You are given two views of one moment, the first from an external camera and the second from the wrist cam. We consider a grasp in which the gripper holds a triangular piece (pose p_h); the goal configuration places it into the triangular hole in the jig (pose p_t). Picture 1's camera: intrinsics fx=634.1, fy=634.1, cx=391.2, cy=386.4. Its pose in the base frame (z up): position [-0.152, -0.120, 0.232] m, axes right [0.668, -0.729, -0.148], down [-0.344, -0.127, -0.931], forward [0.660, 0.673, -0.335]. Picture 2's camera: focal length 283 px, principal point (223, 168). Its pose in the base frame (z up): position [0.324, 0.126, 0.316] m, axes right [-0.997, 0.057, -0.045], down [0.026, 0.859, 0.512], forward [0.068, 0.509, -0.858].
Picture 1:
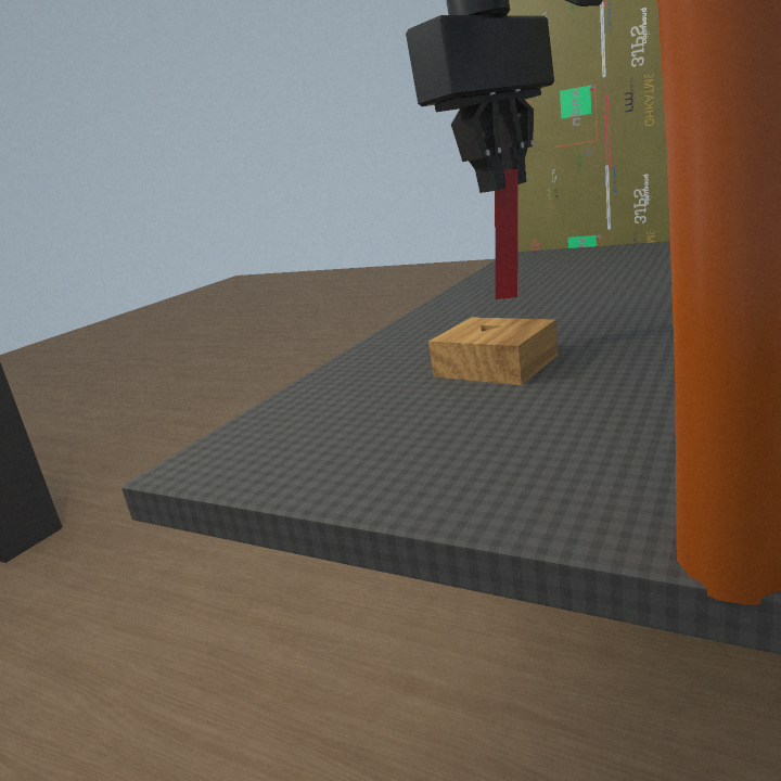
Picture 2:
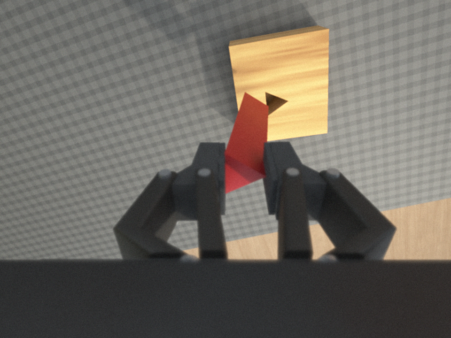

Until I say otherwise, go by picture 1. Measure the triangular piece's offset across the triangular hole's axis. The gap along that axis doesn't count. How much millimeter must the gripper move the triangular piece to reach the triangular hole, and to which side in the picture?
15.9 mm to the left
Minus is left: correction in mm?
-15.9 mm
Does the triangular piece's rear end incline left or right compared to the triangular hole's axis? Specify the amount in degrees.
Right, 5°
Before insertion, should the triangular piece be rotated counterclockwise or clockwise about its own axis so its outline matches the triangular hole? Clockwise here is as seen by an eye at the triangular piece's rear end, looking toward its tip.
Counterclockwise
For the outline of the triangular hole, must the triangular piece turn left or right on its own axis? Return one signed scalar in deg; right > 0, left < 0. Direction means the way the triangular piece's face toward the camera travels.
9
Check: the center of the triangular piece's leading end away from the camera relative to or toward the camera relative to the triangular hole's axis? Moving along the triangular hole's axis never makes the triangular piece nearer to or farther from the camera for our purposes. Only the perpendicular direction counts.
Away
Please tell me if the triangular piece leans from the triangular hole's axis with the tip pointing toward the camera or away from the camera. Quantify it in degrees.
Toward, 4°
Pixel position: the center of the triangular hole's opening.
(488, 327)
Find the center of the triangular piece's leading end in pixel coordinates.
(503, 297)
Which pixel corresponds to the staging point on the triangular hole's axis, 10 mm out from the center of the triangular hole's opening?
(487, 316)
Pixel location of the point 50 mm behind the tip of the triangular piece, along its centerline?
(503, 240)
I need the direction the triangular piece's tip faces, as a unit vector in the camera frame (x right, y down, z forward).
[0.05, 0.96, 0.29]
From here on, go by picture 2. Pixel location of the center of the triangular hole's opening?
(273, 103)
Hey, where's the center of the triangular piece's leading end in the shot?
(252, 105)
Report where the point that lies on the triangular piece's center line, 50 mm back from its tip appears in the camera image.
(247, 128)
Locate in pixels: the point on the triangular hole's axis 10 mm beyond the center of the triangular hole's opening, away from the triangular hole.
(275, 107)
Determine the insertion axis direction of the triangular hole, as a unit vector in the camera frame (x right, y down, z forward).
[0.04, -0.51, 0.86]
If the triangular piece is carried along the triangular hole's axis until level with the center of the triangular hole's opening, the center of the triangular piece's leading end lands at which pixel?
(251, 97)
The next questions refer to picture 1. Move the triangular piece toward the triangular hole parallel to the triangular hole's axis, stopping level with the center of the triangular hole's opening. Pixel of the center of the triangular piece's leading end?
(505, 322)
